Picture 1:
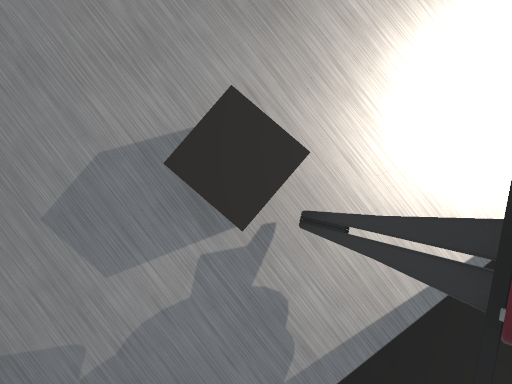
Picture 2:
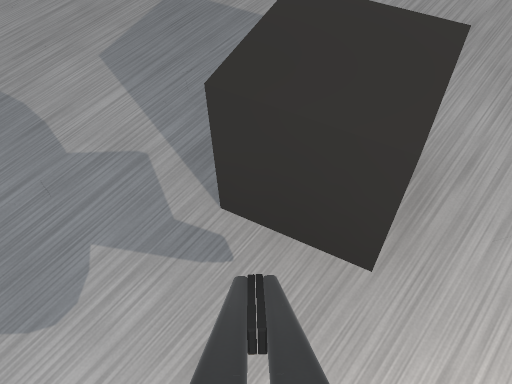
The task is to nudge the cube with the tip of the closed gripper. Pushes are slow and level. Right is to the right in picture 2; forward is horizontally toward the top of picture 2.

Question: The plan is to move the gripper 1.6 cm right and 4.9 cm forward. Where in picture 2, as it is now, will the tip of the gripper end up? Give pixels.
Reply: [300, 157]

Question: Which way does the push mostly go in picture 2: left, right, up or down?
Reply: up

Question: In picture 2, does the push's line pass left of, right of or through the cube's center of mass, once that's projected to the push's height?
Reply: Left of it

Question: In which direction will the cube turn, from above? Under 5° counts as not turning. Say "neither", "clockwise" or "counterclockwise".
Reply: clockwise
